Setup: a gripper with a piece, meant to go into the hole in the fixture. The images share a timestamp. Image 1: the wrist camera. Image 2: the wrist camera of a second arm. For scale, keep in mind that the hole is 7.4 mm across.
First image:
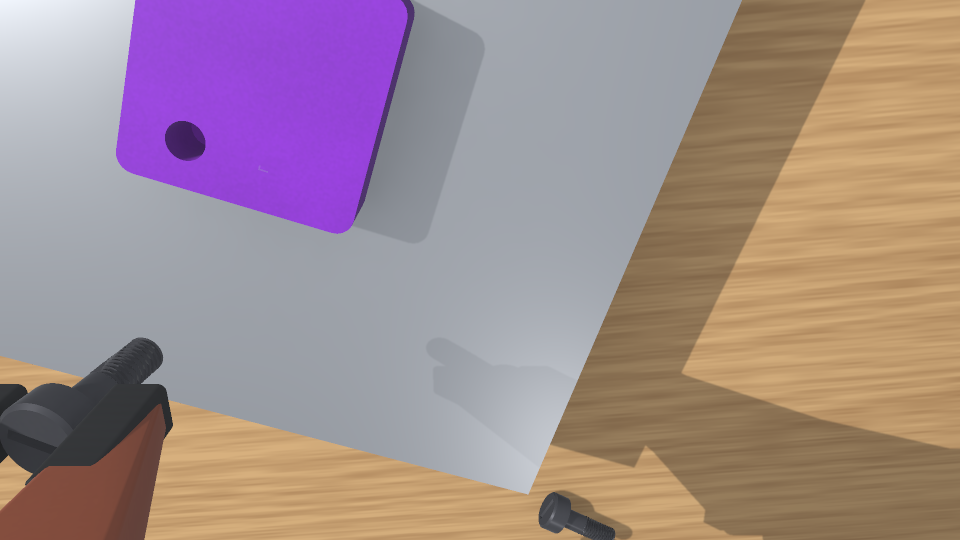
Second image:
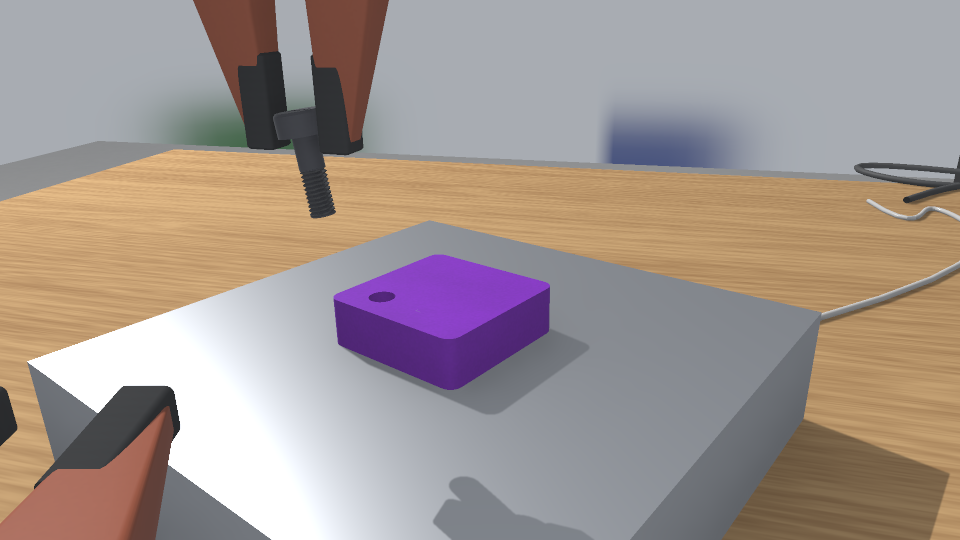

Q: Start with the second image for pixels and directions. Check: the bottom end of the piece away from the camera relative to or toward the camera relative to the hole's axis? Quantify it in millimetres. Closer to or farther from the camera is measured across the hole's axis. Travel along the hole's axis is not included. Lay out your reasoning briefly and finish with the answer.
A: The second image: tip at (323, 214), hole at (382, 296)
The first image: tip at (146, 353), hole at (185, 141)
Let g be the gap along the axis, d the offset away from the second image's camera, and s the offset to the right in the second image
s ≈ -12.6 mm
In the second image it looks 19.5 mm out along the axis: 0.92 g + 0.39 d + 0.01 s = 19.5
In the first image it looks 25.1 mm across the axis (down is positive): -0.99 d - 0.11 s = 25.1
Solving: g = 31.5 mm, d = -24.0 mm
Final answer: Toward, 24.0 mm
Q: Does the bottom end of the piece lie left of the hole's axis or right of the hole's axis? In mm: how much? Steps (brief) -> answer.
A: Tip at (323, 214), hole at (382, 296)
Gap along the axis ≈ 31.5 mm
Pushed straight in, it lands at (336, 339)
Its miss has a component of 49.3 px left
Scale that way ≈ 3.91 px/mm
Offset = 49.3 / 3.91 = 12.6 mm
Final answer: Left, 12.6 mm
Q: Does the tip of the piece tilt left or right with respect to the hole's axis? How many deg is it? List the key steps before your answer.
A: Tip at (323, 214)
20 mm back along its center line: (302, 126)
If it were straight, that would be at (314, 126)
The difference has a component of 12.4 px left
At about 4.71 px/mm, that's 12.4 / 4.71 = 2.6 mm
Its rear end leans asin(2.6 / 20) = 7° that way, so its tip points right
Final answer: Right, 7 degrees
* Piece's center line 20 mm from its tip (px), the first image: (56, 427)
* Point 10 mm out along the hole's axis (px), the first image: (162, 153)
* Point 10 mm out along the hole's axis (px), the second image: (379, 263)
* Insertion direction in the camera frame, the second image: [0.02, 0.93, 0.36]
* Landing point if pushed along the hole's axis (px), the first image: (216, 276)
